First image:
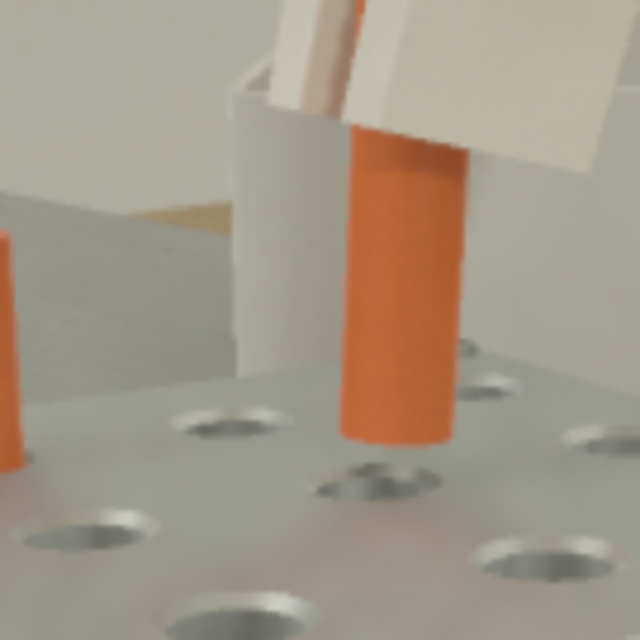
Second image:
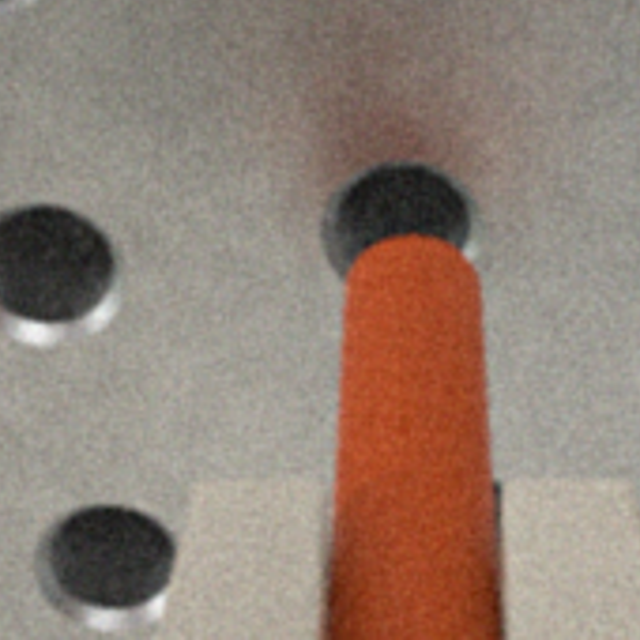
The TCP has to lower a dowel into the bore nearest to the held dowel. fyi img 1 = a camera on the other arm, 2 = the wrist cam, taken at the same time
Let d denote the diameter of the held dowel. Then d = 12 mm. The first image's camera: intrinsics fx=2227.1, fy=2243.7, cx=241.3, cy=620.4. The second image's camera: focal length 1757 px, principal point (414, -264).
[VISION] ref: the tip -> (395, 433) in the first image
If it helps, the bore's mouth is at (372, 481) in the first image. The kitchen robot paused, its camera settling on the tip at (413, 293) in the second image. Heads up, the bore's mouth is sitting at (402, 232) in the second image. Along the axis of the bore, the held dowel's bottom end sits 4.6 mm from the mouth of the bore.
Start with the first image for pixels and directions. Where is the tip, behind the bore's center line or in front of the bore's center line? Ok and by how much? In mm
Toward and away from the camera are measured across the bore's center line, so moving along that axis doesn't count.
Behind, 2 mm
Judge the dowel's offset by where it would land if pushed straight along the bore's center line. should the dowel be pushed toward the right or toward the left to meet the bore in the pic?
toward the left
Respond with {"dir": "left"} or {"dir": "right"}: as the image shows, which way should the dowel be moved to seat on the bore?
{"dir": "left"}
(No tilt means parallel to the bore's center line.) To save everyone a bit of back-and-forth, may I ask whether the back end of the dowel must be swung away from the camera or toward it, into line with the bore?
Toward
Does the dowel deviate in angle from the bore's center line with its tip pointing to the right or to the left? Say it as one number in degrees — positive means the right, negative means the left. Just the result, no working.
-3
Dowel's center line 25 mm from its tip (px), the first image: (407, 189)
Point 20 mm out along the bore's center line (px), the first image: (369, 289)
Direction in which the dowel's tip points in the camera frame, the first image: [-0.03, 0.96, 0.29]
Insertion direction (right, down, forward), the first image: [0.03, 0.95, 0.31]
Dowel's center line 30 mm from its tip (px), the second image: (413, 569)
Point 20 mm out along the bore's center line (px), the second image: (401, 377)
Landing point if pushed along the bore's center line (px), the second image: (413, 263)
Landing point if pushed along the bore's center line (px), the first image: (396, 476)
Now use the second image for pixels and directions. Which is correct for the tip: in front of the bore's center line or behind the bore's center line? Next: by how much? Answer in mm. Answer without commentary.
Behind, 3 mm
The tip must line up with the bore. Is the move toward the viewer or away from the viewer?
Toward
